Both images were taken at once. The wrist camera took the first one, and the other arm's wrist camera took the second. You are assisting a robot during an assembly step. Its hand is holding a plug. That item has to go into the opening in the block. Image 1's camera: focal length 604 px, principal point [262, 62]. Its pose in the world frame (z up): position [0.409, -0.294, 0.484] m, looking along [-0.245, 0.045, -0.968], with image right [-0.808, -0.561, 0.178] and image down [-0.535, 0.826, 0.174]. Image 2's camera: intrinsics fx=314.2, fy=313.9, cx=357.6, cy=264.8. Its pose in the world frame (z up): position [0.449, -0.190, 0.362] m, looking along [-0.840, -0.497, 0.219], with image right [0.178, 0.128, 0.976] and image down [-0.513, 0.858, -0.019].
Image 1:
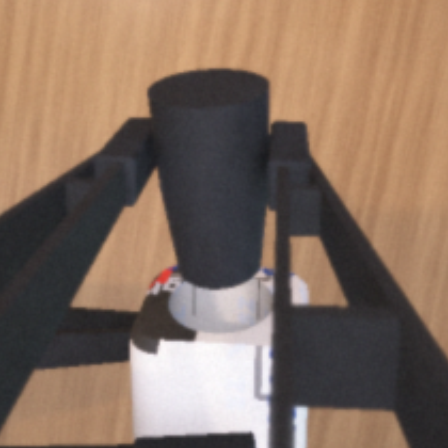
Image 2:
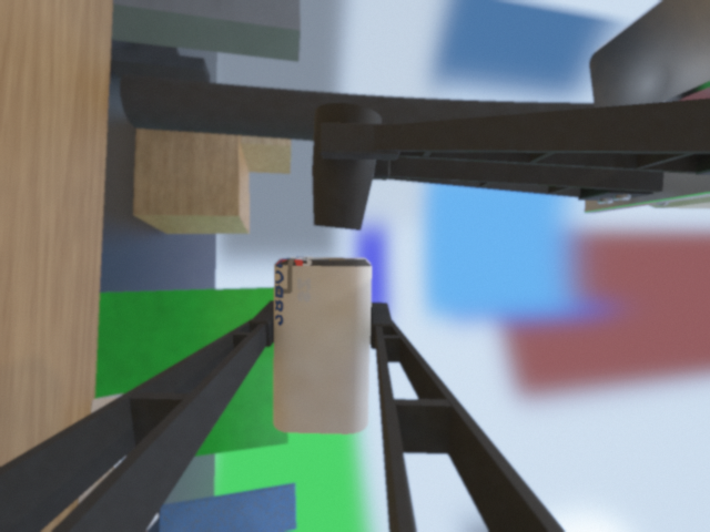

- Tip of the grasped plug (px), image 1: [220, 263]
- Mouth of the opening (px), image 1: [221, 300]
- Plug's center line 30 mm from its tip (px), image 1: [210, 115]
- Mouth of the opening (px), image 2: [326, 258]
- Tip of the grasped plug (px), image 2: [337, 228]
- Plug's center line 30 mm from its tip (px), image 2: [346, 134]
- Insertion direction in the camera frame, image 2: [-0.02, 1.00, 0.05]
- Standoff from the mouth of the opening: 10.1 mm
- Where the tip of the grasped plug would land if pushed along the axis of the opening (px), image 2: [336, 258]
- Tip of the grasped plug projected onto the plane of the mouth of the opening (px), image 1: [220, 311]
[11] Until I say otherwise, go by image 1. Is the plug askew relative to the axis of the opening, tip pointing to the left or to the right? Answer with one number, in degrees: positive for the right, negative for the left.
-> 3
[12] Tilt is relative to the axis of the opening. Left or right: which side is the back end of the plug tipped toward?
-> Left
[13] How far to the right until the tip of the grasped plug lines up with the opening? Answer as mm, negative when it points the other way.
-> 0.3
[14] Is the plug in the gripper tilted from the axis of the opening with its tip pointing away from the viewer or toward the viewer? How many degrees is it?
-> Away, 5 deg
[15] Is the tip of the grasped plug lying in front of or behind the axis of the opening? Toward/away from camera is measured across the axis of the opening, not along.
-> In front
